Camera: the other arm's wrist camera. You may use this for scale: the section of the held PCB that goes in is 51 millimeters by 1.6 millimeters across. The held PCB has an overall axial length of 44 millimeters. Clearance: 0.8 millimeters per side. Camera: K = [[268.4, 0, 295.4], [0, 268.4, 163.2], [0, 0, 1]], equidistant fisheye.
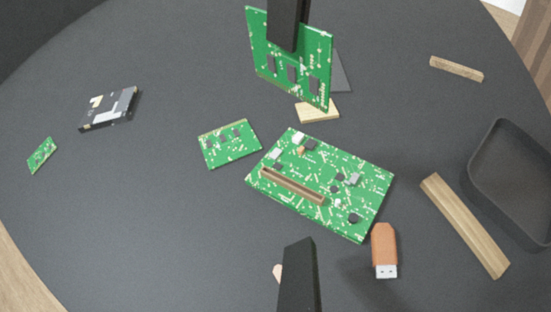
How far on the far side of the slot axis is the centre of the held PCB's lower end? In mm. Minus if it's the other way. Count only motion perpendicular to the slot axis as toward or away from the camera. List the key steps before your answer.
Leading end at [289, 92], slot at [291, 182]
Gap along the axis ≈ 80.5 mm
Pushed straight in, it lands at [293, 176]
Its miss has a component of 6.0 px to the far side
Scale that way ≈ 1.1 px/mm
Offset = 6.0 / 1.1 = 5.5 mm
So: 5.5

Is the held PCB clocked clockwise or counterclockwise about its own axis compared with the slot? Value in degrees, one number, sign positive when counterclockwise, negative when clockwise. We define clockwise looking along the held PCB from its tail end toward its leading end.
-10

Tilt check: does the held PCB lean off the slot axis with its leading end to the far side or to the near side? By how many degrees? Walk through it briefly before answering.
If it were straight, the held PCB would be seen about 52° from end-on
It's seen about 48° from end-on
Its tail end leans 52 - 48 = 4° to the near side, so its leading end points to the far side
So: far side, 4 deg
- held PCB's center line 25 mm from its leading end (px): [286, 53]
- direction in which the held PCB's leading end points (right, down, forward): [0.04, 0.54, 0.84]
